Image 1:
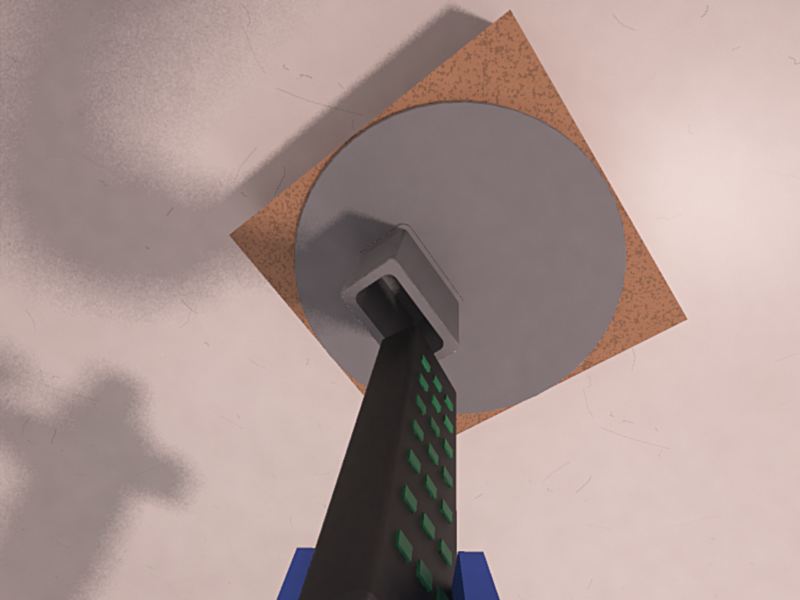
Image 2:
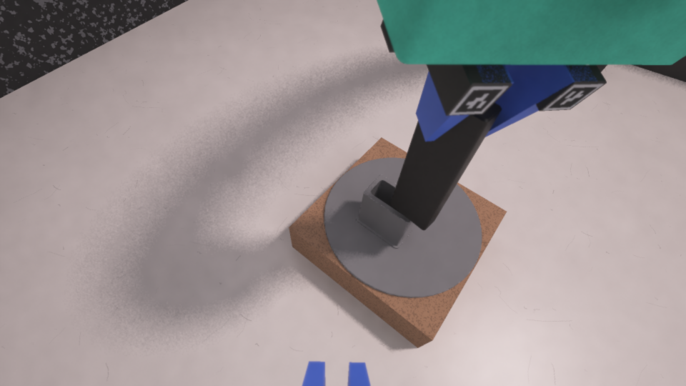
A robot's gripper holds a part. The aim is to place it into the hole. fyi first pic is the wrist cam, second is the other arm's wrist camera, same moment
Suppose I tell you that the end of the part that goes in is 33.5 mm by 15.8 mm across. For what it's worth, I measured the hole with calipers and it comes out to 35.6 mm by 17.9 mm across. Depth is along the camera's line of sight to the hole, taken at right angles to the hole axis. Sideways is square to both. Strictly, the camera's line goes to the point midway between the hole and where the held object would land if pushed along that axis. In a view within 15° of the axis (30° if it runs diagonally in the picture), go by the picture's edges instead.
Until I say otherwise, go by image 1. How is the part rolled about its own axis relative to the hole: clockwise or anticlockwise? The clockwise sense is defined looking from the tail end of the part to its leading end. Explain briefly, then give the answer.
Across its leading end, its midline runs from [403, 374] to [435, 360]
Matched to the hole, that would run from [404, 376] to [434, 358]
So it's rolled about 7° clockwise
=> Clockwise

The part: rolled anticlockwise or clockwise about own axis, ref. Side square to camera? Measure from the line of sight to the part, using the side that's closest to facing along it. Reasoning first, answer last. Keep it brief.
Across its leading end, its midline runs from [403, 374] to [435, 360]
Square to the camera, that would run from [401, 364] to [437, 370]
So it's rolled about 36° anticlockwise
=> Anticlockwise

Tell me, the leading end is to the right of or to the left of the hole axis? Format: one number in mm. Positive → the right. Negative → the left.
10.2

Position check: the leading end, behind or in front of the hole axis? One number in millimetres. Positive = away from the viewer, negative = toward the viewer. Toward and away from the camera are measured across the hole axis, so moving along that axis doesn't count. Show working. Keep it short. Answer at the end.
Image 1: leading end at [419, 367], hole at [399, 321]
Image 2: leading end at [412, 211], hole at [393, 197]
Let g be the gap along the axis, d the offset away from image 1's camera, and s the offset to the right in image 1
s ≈ 10.2 mm
In image 1 it looks 15.0 mm out along the axis: 0.44 g + 0.9 d - 0.06 s = 15.0
In image 2 it looks -5.6 mm out along the axis: 0.59 g - 0.71 d + 0.38 s = -5.6
Solving: g = 3.0 mm, d = 15.9 mm
=> 15.9

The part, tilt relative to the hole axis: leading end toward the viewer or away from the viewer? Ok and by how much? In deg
Away, 1°

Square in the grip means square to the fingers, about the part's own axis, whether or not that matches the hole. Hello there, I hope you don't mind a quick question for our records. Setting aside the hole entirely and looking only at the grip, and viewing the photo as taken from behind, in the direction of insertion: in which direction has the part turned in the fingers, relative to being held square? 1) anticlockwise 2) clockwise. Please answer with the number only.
1

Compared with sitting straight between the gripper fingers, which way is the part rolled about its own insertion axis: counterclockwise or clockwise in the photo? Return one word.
counterclockwise
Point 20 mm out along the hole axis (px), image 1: [393, 347]
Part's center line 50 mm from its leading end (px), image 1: [406, 456]
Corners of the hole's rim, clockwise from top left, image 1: [351, 296], [390, 270], [447, 345], [408, 368]
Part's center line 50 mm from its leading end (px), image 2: [431, 169]
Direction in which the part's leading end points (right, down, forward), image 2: [-0.05, 0.56, 0.83]
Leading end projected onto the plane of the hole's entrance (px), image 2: [411, 213]
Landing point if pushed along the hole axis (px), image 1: [419, 363]
